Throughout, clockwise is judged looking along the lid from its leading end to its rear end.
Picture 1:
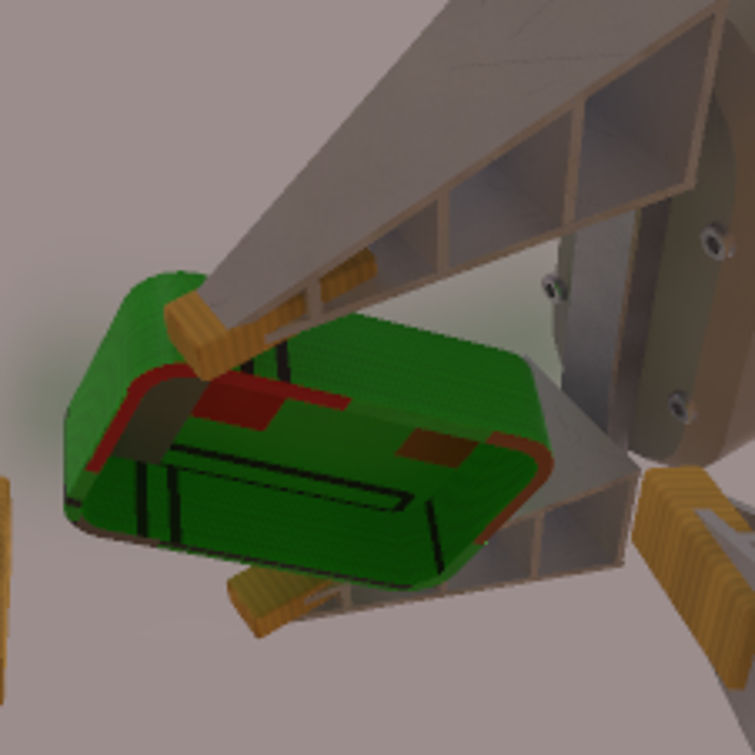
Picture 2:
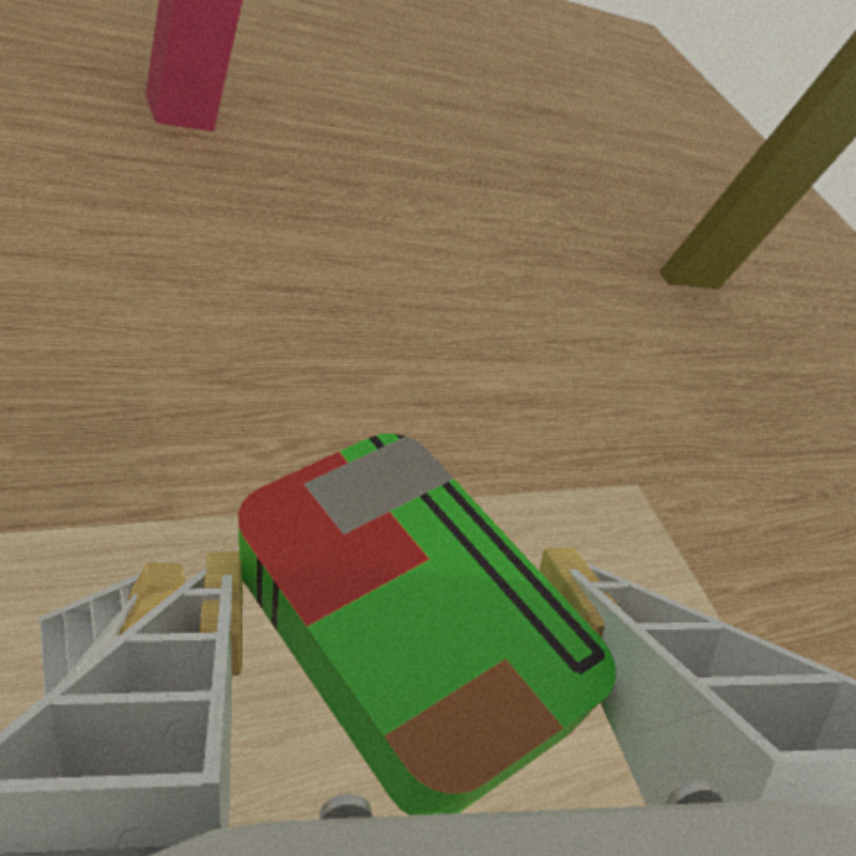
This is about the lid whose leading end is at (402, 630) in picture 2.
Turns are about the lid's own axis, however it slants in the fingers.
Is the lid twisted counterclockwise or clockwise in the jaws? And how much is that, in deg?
30° clockwise
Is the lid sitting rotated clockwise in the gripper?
yes
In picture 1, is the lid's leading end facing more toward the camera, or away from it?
toward
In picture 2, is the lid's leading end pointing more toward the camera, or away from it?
away
